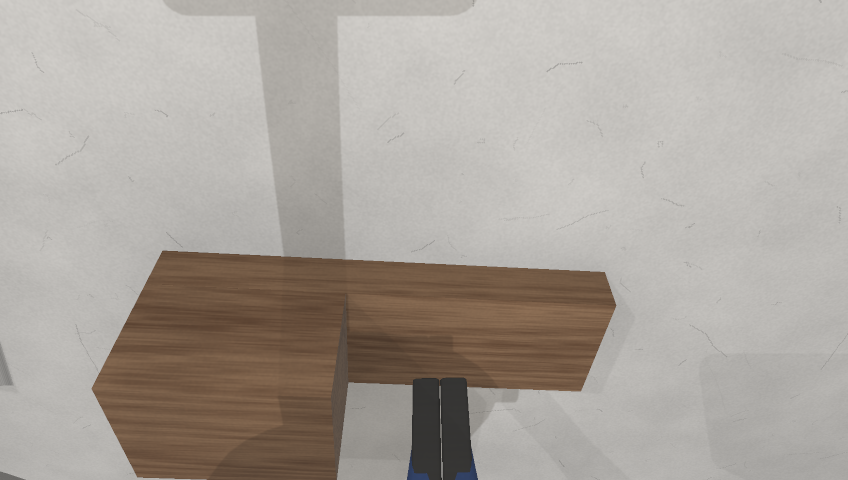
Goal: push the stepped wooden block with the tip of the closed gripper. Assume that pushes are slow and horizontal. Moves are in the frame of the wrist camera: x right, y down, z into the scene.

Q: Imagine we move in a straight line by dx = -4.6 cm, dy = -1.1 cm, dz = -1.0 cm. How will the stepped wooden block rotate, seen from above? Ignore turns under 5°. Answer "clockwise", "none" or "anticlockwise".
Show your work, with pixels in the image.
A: The push goes from [439, 389] to [232, 349].
In the image, it goes mostly left.
The center of mass is at [316, 353]. Projected to the push's height, it's at [309, 393].
The push's line passes above the center of mass.
Pushing left, above the center of mass, turns it counterclockwise.
Answer: anticlockwise
